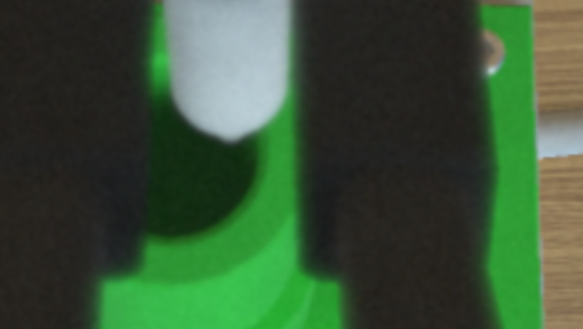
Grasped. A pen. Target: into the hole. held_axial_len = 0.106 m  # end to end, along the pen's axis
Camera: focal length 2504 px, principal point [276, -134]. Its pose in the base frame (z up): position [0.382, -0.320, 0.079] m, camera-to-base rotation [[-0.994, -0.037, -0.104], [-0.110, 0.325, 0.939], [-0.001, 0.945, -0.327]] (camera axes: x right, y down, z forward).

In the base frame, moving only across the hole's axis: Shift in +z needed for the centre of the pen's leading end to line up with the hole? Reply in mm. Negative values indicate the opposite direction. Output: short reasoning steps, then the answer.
Move right ≈ -4.6 mm, along [-1.00, -0.09, 0.00]
Move down in the image ≈ -1.6 mm, along [0.00, 0.00, 1.00]
z: -4.6 × 0.0 + -1.6 × 1.0 = -1.6 mm
So: -1.6
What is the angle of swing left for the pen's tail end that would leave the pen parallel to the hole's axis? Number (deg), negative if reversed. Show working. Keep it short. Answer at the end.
Leading end at [231, 137]
20 mm back along its center line: [228, 45]
If it were straight, that would be at [232, 69]
The difference has a component of 4.8 px left
At about 15.21 px/mm, that's 4.8 / 15.21 = 0.3 mm
Its tail end leans asin(0.3 / 20) = 1° that way, so its leading end points right
So: -1
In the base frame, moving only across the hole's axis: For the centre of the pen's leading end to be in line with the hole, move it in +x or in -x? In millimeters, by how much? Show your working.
Move right ≈ -4.6 mm, along [-1.00, -0.09, 0.00]
Move down in the image ≈ -1.6 mm, along [0.00, 0.00, 1.00]
x: -4.6 × -1.0 + -1.6 × 0.0 = 4.6 mm
So: 4.6 mm +x
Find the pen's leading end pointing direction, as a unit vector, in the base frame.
[-0.10, 0.99, 0.08]
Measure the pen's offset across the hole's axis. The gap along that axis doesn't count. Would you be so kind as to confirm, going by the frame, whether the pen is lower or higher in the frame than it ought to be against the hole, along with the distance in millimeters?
Lower, 1.6 mm
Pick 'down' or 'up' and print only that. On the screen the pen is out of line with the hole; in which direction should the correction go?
up
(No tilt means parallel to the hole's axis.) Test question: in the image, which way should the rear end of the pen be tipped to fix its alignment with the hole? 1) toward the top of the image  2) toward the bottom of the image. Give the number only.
2
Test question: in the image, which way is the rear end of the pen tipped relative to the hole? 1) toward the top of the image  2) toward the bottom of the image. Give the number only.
1
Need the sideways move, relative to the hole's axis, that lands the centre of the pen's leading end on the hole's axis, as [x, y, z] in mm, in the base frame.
[4.6, 0.4, -1.6]
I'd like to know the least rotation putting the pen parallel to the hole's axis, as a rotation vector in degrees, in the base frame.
[-5, 0, -1]
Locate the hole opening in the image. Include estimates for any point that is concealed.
[171, 148]
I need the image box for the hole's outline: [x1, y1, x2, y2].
[83, 62, 259, 235]
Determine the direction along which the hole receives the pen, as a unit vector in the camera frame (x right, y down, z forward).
[-0.02, 0.33, 0.94]
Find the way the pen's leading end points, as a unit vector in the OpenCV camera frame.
[-0.01, 0.40, 0.92]
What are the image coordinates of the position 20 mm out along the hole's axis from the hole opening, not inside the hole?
[166, 85]
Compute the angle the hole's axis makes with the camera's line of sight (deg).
13
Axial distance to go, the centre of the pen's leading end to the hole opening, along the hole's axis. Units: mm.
Can't tell exactly when looking along the axis: about 0 to 17 mm. A side view would help.
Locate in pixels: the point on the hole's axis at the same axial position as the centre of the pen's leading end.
[168, 115]
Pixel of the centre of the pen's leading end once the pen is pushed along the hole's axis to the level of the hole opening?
[230, 169]
